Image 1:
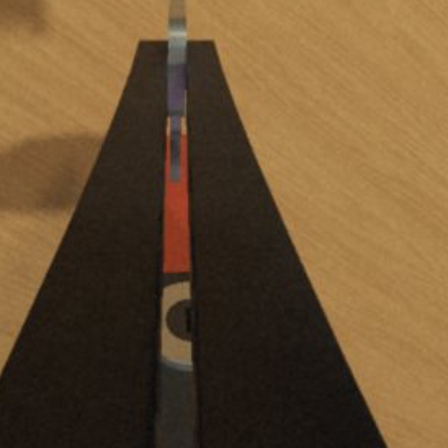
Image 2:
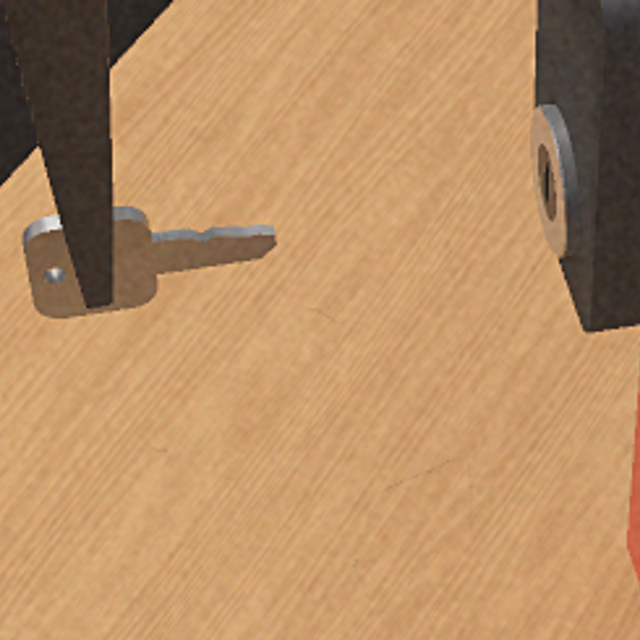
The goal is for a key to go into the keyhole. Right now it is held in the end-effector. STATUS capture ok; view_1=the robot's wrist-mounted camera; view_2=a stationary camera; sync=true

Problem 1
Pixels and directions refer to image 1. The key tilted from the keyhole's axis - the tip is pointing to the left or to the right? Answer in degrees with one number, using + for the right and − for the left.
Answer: 0
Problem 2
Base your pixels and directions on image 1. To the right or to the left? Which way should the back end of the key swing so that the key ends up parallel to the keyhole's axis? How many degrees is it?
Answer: 0°
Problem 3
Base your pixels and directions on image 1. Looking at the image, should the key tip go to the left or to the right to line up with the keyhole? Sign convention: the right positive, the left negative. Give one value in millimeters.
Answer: 4.4
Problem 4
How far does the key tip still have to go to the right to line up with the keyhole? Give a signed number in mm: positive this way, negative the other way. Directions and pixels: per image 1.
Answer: 4.4
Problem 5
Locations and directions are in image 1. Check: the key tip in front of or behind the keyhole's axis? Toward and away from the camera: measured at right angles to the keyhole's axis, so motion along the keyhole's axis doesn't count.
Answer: In front
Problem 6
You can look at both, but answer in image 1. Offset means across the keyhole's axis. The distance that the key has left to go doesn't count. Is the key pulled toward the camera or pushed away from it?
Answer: pulled
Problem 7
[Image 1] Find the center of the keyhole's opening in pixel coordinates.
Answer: [190, 319]
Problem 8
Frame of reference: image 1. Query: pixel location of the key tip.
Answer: [175, 178]
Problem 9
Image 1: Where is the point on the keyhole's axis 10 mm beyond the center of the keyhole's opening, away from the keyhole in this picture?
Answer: [191, 294]
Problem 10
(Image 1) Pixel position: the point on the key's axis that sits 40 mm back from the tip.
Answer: [176, 26]
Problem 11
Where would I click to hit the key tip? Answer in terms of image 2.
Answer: [275, 235]
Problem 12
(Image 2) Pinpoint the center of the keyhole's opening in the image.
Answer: [547, 182]
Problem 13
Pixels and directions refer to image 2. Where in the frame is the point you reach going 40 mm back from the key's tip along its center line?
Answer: [55, 268]
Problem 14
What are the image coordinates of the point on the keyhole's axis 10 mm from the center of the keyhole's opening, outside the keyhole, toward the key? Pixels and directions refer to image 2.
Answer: [494, 190]
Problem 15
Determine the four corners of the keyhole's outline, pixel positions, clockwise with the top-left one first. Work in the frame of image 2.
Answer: [545, 159], [549, 169], [548, 205], [544, 195]
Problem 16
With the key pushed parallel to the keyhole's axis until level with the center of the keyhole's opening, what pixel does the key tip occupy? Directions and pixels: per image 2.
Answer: [553, 192]
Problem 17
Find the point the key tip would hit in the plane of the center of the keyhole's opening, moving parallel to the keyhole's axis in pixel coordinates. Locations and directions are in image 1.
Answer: [174, 324]
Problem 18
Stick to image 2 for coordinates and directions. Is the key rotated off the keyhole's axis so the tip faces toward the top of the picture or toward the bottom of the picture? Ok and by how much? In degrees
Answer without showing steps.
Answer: 0°
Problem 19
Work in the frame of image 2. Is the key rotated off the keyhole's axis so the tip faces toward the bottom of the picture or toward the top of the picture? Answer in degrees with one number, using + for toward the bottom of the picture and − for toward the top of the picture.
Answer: 0
